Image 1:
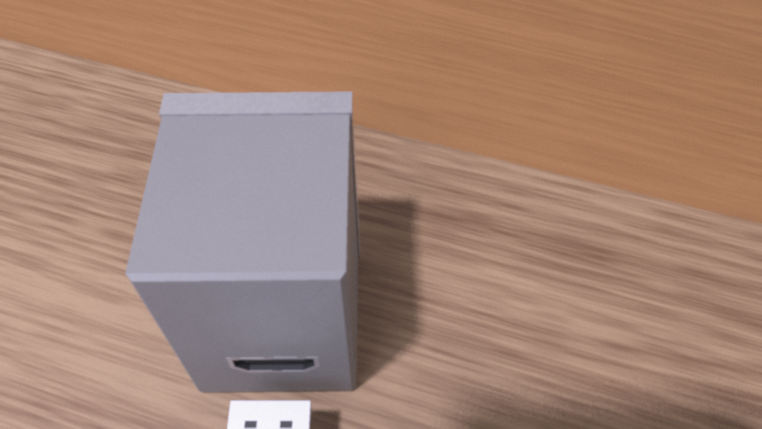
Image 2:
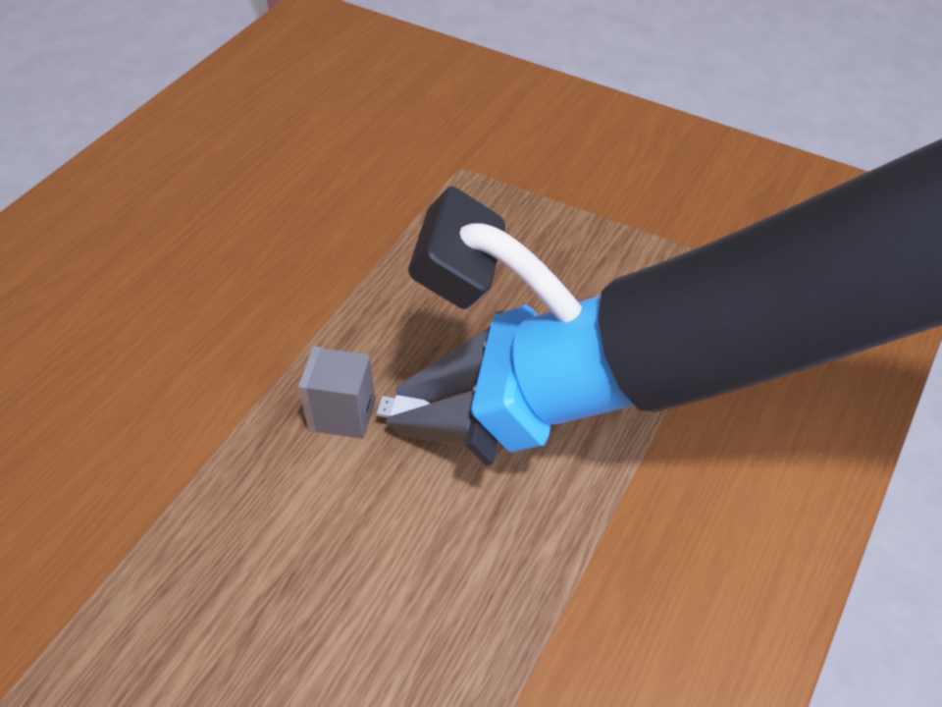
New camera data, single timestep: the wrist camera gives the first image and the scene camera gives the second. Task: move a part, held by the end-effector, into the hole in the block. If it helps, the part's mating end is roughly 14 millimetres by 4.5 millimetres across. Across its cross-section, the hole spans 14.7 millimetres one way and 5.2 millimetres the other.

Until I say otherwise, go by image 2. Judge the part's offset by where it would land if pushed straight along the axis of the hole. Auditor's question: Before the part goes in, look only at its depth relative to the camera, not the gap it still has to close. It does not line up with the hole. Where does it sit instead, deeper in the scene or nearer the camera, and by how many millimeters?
Deeper in the scene, 1 mm

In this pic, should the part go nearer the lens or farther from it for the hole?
Nearer

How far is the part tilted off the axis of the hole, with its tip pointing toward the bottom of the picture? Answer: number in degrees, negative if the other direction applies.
-2

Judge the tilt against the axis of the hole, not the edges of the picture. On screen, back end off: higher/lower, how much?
Lower, 2°

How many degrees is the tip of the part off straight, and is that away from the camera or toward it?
2°, toward the camera

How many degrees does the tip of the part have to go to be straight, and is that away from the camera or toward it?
2°, away from the camera
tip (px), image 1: [272, 403]
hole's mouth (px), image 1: [274, 364]
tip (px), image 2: [379, 406]
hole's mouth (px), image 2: [368, 404]
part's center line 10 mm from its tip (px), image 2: [394, 409]
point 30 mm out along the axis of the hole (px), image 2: [414, 410]
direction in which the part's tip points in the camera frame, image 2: [-0.98, -0.17, 0.09]
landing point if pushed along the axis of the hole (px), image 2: [369, 405]
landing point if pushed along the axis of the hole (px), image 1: [275, 367]
